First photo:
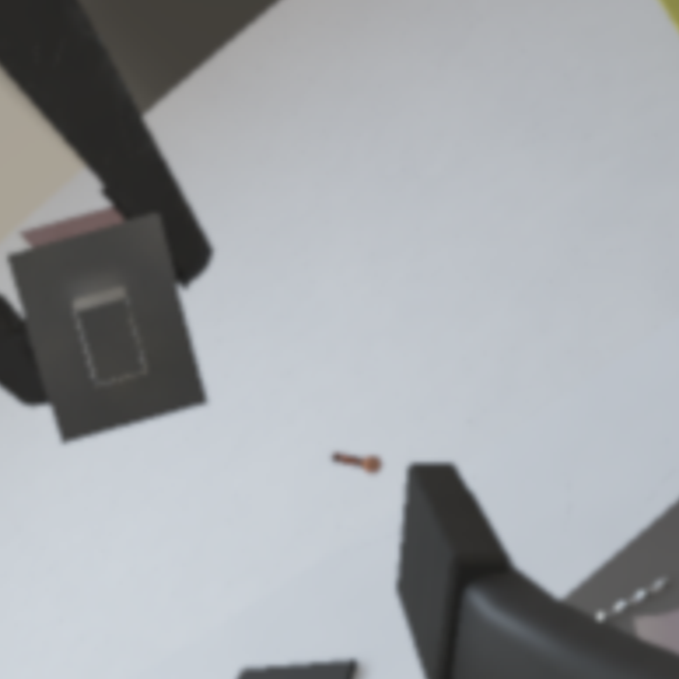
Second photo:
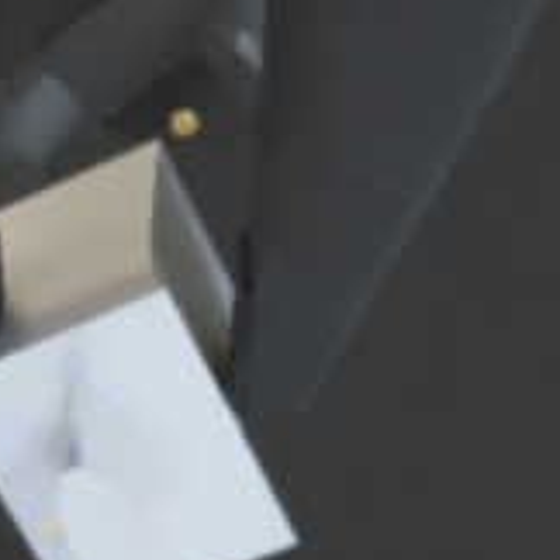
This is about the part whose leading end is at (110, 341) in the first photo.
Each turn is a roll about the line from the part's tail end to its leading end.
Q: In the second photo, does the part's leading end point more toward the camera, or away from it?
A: away
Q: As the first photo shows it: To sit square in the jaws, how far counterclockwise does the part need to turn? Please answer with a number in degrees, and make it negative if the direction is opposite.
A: 26
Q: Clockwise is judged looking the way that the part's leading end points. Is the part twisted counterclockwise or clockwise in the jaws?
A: counterclockwise
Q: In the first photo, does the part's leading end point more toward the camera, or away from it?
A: toward
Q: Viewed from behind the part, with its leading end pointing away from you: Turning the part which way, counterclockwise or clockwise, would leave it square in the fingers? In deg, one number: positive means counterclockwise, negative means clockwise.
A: -26
